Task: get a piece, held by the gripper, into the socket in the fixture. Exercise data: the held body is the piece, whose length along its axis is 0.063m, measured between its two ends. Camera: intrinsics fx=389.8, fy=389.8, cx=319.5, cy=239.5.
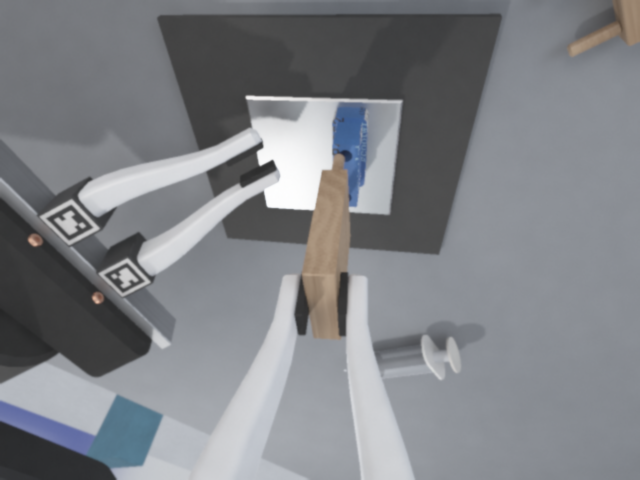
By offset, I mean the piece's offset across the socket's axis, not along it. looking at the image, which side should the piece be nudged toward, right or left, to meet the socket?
right

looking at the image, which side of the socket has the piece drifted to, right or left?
left

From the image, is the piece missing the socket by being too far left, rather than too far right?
Yes

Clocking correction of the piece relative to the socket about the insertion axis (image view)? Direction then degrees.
CW 2 deg

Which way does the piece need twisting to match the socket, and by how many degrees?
Clockwise, 2°

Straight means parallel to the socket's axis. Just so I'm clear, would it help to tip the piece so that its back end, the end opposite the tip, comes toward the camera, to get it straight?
No

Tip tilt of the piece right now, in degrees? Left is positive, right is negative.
+2°

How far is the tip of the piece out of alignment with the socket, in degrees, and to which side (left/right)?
2 degrees, left

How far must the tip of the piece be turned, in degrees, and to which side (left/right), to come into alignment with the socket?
2 degrees, right
